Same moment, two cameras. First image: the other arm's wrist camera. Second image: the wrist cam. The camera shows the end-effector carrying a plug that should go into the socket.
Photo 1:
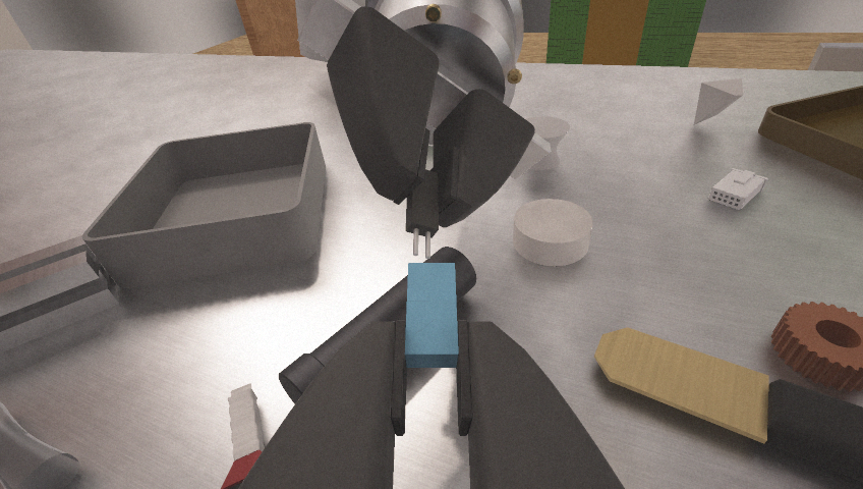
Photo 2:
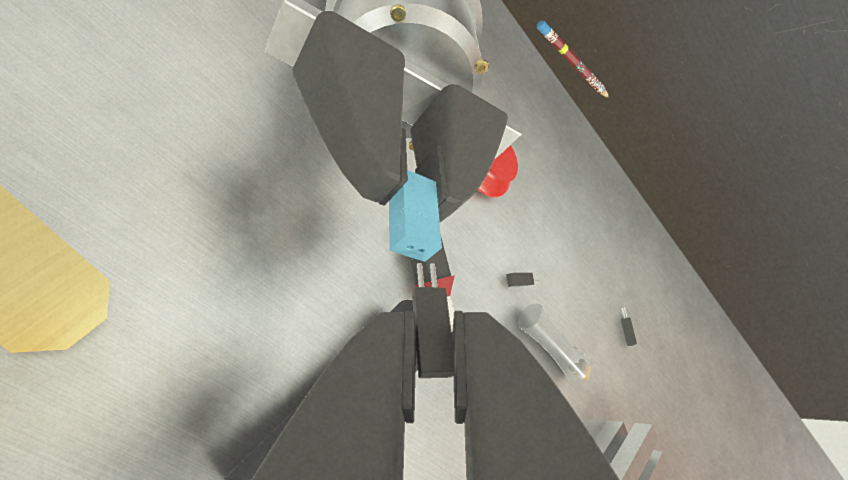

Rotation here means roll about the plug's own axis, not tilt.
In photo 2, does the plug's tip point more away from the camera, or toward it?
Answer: Away
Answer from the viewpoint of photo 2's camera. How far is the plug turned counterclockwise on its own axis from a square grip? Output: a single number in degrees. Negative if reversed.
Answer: -11
